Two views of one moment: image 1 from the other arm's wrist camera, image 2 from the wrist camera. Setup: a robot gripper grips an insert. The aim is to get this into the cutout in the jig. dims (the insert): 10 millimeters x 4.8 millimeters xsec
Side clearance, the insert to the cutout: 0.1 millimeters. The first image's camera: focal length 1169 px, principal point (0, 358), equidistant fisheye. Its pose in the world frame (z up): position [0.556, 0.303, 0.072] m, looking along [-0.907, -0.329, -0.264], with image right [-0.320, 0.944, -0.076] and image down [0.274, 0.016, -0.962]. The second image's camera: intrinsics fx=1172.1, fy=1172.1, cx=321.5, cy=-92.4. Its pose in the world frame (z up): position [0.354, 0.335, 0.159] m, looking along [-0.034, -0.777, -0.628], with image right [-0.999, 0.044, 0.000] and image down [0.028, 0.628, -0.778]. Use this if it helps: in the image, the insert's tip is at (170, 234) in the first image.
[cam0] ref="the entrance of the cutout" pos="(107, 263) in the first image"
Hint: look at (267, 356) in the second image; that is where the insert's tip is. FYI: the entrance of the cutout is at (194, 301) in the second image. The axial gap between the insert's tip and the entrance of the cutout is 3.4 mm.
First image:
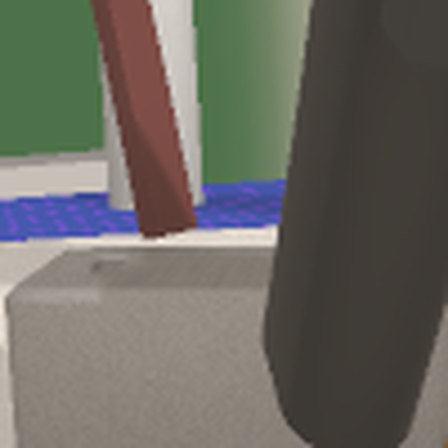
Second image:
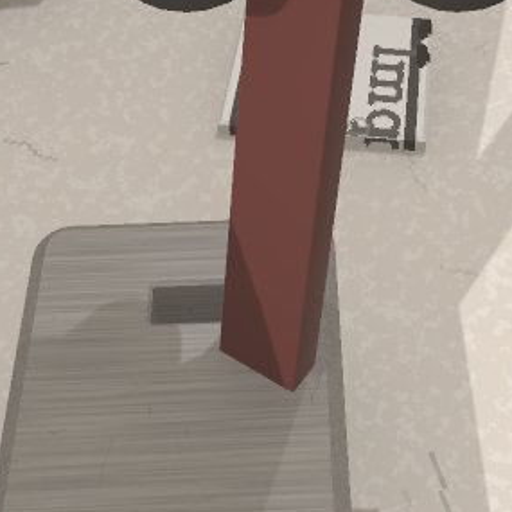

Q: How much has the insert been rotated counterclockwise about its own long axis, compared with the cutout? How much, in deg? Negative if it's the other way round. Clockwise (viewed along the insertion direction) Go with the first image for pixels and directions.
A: -34
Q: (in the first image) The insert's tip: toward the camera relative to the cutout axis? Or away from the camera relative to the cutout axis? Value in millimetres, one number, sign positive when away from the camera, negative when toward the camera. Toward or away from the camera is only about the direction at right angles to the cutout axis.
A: 6.5
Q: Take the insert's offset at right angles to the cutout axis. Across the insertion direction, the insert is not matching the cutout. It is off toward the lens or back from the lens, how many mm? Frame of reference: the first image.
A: Back from the lens, 6.5 mm.
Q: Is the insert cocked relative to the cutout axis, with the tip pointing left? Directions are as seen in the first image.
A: No
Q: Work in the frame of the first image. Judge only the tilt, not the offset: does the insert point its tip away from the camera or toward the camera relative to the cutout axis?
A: Toward
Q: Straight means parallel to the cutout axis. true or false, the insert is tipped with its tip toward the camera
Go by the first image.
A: true
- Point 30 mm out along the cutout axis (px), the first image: (96, 88)
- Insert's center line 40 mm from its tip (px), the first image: (123, 12)
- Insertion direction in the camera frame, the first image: [0.08, 0.96, 0.26]
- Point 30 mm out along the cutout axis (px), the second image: (174, 138)
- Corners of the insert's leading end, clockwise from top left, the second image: (242, 322), (315, 363), (293, 393), (218, 349)
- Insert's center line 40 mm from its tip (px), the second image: (297, 69)
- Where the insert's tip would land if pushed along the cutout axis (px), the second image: (267, 372)
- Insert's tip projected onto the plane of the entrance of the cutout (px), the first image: (171, 253)
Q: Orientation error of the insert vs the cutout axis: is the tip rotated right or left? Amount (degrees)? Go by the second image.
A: Left, 7°
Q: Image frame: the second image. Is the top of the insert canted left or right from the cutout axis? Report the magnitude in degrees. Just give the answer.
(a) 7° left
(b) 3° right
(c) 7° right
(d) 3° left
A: c
